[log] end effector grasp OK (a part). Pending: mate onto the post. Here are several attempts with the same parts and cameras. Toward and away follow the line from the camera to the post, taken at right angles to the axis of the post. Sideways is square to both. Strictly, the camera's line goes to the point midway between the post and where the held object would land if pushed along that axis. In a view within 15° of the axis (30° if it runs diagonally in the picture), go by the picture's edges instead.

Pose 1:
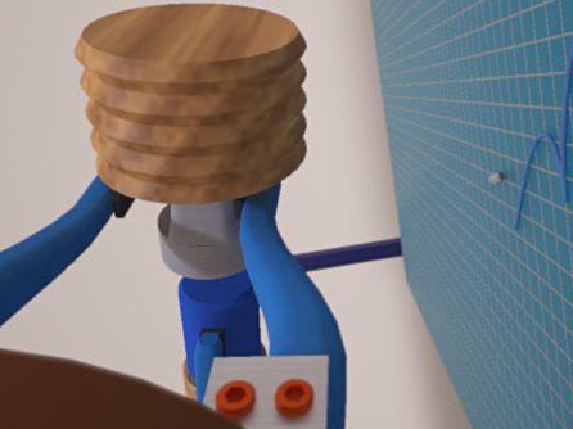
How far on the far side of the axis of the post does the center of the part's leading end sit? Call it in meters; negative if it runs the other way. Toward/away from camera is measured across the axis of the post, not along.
0.0000
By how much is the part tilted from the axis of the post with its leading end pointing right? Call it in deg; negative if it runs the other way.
0
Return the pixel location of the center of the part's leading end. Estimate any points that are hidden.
(215, 246)
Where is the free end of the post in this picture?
(218, 279)
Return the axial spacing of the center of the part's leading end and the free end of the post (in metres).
0.0115

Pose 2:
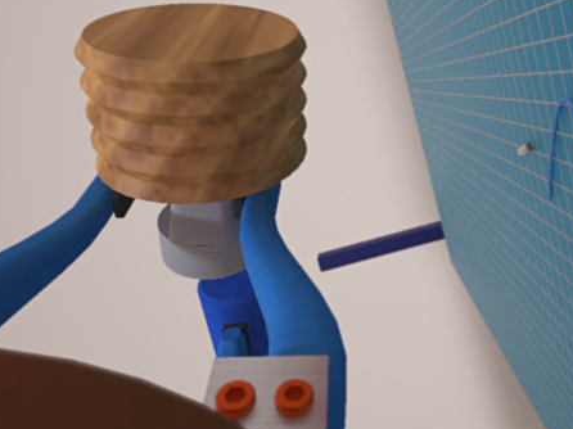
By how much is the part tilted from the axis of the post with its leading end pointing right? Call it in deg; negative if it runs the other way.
-7
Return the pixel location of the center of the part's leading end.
(215, 246)
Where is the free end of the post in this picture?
(235, 275)
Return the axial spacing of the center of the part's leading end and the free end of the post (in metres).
0.0111

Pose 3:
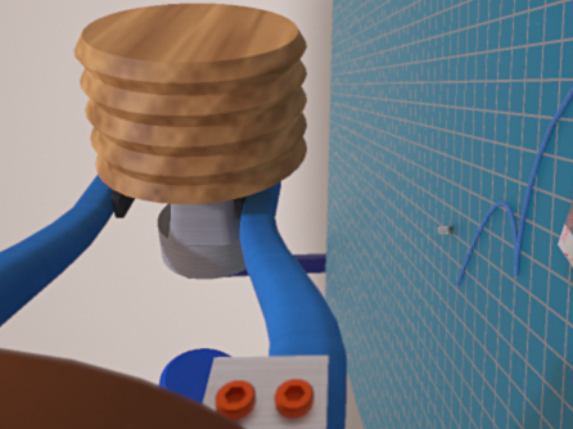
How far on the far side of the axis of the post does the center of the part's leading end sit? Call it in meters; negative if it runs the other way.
+0.0170
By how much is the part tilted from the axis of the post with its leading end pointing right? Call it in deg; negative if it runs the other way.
+11
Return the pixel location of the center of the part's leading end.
(215, 246)
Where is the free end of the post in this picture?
(203, 376)
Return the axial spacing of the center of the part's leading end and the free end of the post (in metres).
0.0301

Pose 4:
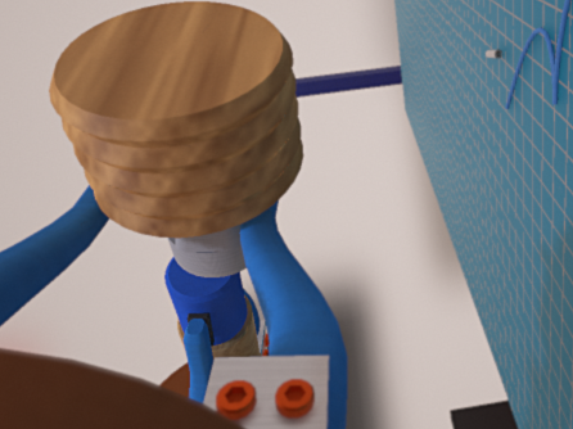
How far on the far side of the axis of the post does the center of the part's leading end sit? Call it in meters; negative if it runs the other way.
-0.0052
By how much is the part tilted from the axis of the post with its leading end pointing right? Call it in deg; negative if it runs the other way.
+2
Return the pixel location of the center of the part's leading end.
(223, 237)
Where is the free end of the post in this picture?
(201, 268)
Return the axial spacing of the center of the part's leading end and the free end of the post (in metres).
0.0196

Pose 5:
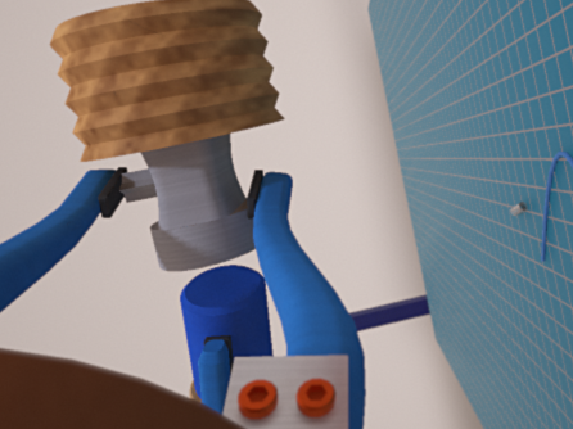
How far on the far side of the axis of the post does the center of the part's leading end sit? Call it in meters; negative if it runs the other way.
+0.0019
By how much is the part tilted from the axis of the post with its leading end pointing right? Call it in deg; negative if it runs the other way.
+5
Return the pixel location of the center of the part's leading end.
(214, 252)
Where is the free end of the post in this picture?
(222, 285)
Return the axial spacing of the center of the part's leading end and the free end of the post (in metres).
0.0091

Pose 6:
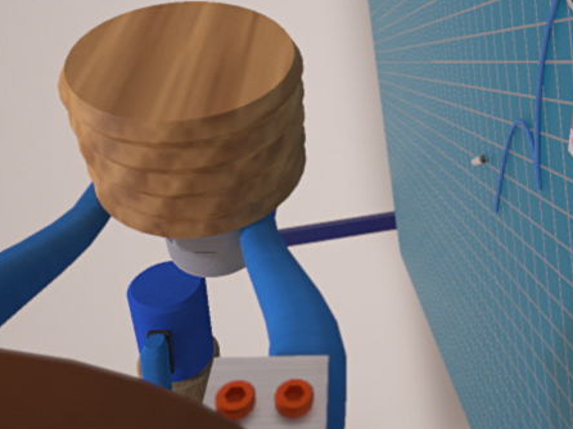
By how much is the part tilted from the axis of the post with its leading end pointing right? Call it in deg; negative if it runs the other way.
+4
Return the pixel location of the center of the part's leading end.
(219, 237)
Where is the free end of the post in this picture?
(166, 282)
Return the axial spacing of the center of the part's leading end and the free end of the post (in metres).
0.0172

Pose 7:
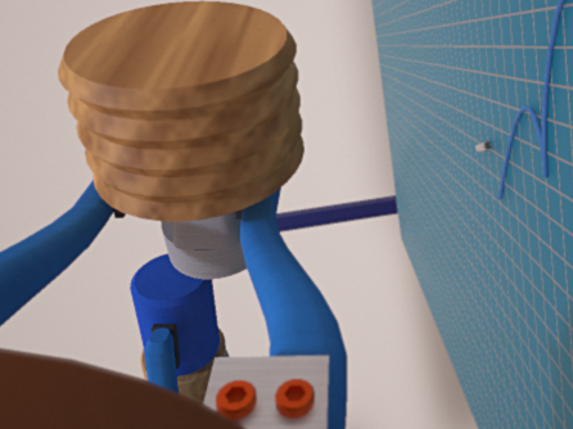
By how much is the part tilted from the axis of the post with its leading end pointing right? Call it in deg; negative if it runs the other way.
+3
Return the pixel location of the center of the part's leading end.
(220, 242)
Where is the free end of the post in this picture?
(171, 275)
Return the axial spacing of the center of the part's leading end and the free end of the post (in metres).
0.0119

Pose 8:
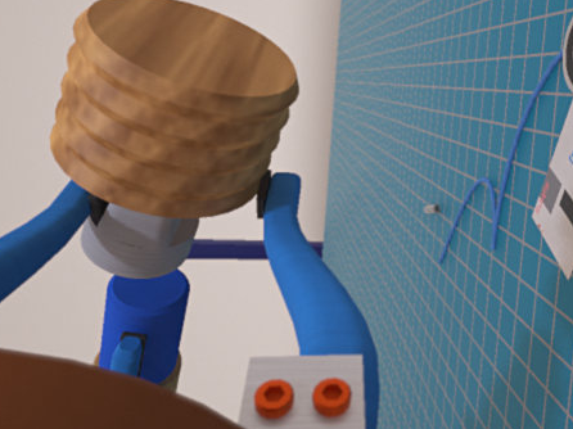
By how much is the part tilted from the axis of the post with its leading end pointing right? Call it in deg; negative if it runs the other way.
-7
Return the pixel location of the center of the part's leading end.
(137, 242)
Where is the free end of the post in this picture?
(150, 284)
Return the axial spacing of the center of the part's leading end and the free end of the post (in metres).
0.0142
